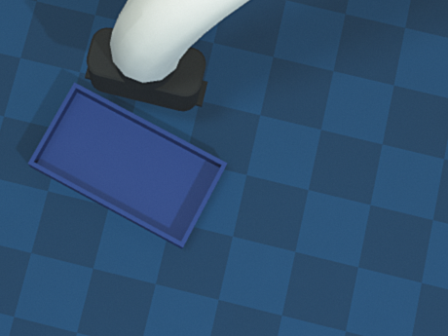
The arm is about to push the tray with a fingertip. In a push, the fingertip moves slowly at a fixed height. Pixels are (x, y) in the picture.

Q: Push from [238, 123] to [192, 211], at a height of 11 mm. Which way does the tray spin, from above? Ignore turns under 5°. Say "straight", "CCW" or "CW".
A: CW
